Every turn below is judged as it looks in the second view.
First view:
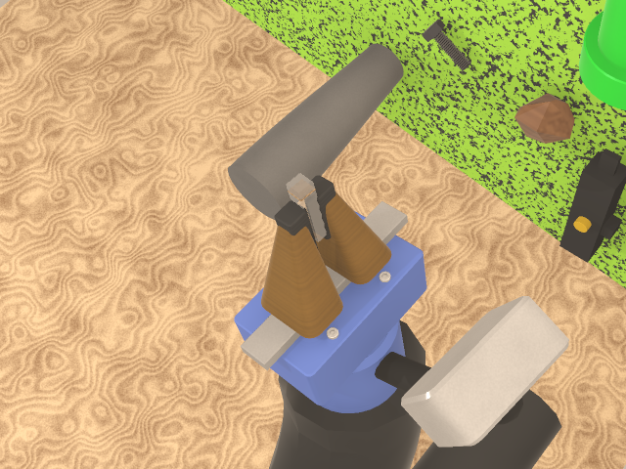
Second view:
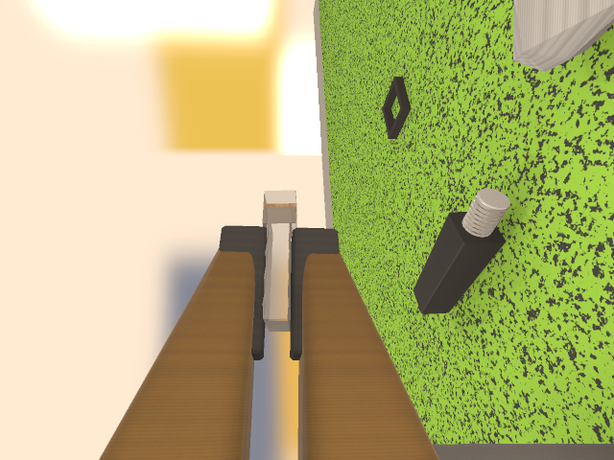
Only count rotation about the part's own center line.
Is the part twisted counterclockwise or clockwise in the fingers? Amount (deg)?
5 degrees counterclockwise
